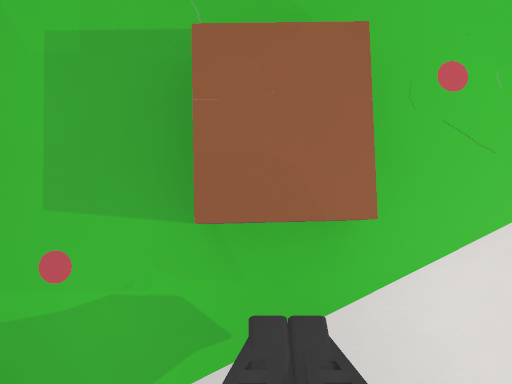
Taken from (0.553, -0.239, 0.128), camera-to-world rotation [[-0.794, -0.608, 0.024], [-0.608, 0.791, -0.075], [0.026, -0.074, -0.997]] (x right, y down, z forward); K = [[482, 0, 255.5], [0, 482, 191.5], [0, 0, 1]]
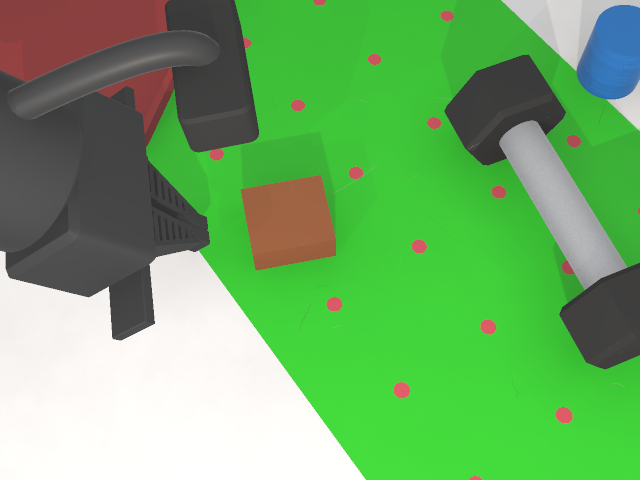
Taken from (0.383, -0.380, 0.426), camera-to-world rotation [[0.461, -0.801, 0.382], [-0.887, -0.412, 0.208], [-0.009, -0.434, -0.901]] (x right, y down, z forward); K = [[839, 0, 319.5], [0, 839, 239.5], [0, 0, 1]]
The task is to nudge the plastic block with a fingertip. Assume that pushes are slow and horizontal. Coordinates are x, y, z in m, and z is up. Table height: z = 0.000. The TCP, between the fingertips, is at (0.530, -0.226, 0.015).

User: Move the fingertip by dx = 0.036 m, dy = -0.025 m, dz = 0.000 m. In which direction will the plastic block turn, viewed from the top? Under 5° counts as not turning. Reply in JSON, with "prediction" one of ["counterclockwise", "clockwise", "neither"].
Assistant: {"prediction": "clockwise"}

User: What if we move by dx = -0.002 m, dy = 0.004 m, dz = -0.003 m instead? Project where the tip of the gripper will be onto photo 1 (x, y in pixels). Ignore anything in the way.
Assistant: (281, 351)
